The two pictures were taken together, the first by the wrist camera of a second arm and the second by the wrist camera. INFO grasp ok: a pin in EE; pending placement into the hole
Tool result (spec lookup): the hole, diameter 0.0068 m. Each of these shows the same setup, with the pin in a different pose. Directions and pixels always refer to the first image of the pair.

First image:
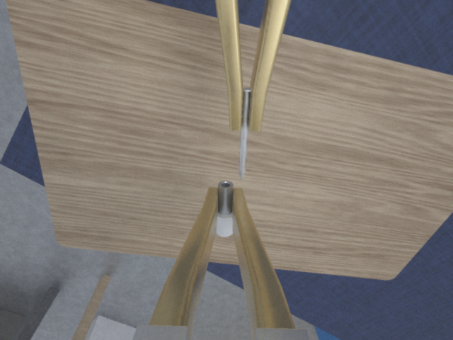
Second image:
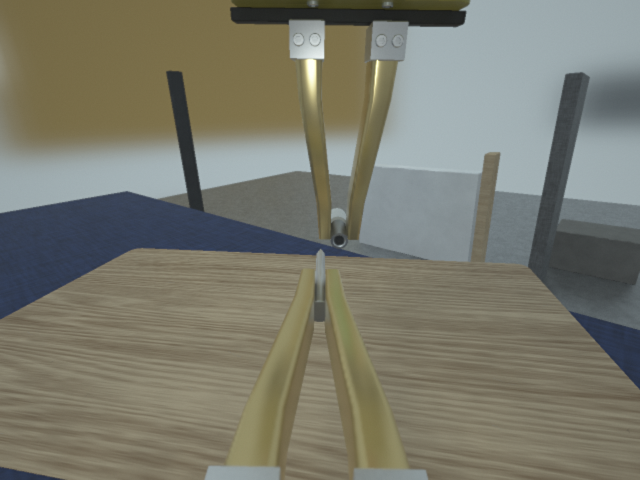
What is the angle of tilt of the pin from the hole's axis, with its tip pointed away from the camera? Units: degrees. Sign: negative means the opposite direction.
0.0

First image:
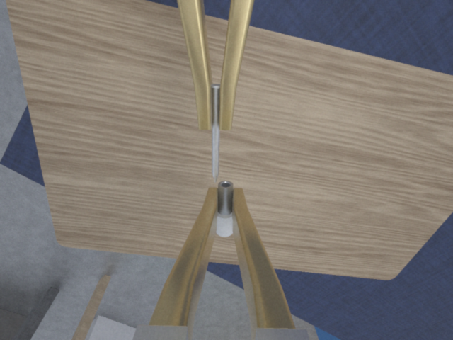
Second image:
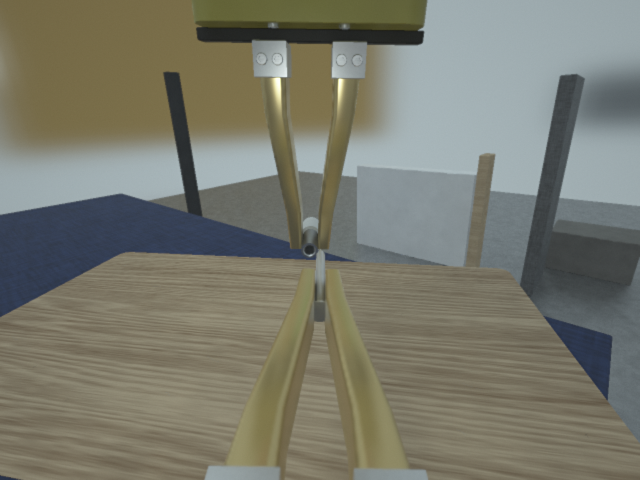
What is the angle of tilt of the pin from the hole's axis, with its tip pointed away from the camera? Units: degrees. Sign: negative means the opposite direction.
0.1

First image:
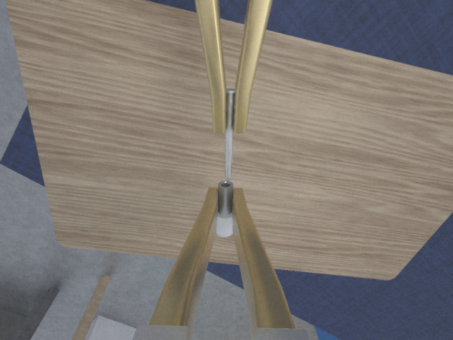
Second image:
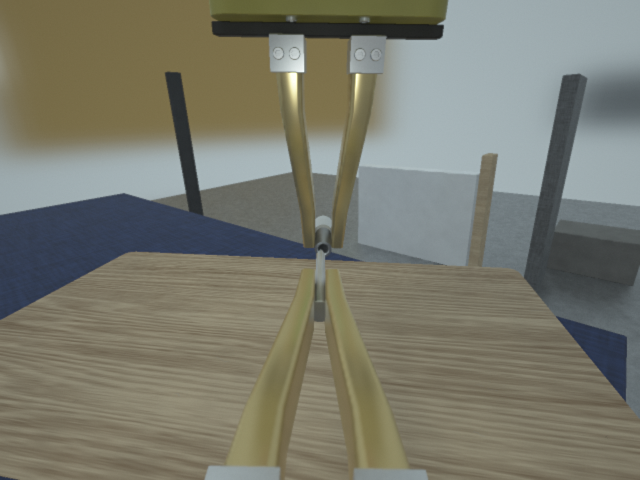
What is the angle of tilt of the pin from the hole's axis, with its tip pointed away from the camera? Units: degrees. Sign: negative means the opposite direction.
0.0

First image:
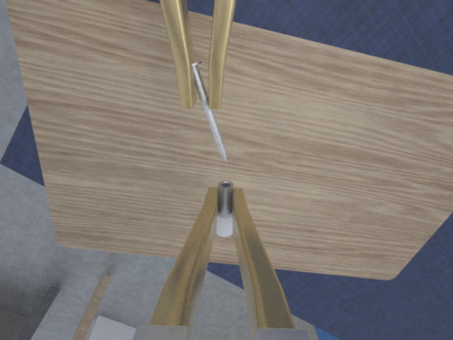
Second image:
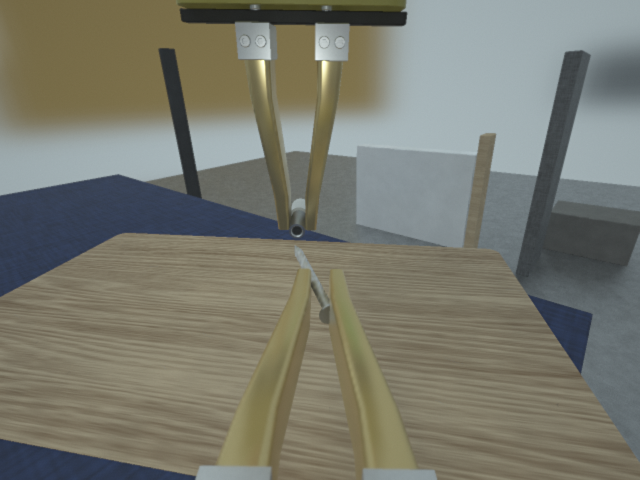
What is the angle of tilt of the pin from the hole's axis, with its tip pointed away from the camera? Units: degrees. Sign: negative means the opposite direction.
-1.9

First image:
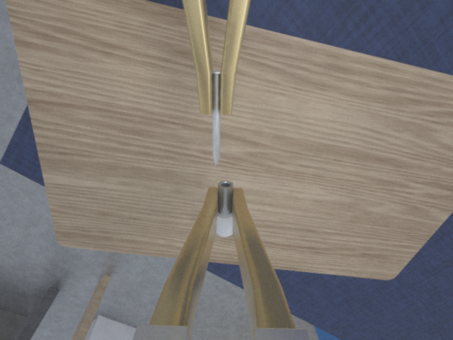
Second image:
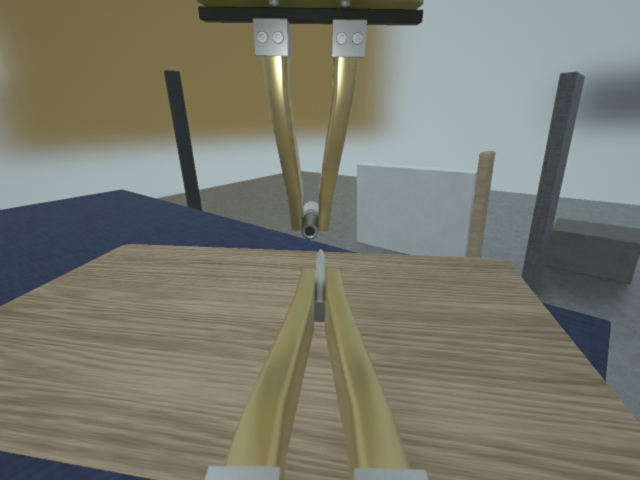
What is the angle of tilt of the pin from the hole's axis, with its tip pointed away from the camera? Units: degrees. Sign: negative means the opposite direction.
0.0
